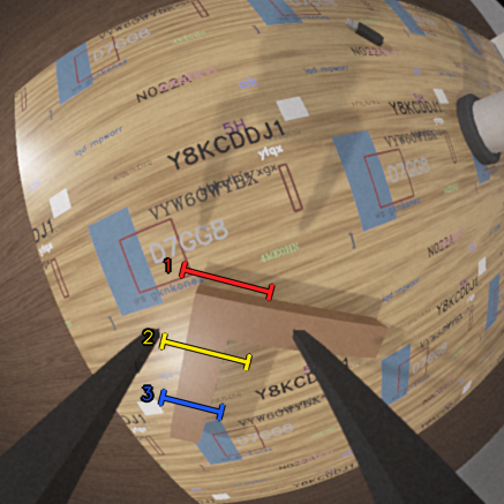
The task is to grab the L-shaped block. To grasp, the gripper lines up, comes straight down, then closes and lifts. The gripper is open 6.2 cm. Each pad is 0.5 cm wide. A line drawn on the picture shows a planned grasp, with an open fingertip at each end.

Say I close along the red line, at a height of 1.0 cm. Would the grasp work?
No
